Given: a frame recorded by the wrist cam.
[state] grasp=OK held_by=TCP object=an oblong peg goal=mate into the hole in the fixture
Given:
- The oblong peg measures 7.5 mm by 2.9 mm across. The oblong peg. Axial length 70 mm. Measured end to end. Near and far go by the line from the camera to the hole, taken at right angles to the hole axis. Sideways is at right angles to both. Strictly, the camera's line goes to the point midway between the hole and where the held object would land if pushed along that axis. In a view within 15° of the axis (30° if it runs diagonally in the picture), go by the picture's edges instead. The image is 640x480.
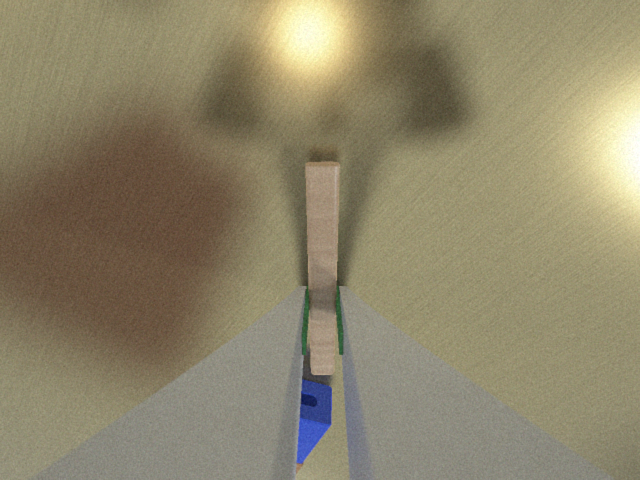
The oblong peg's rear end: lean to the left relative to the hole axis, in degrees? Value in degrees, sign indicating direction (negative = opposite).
20

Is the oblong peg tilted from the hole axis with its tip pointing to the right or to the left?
right
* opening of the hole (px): (305, 398)
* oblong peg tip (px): (322, 371)
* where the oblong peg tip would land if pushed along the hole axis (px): (305, 398)
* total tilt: 21°
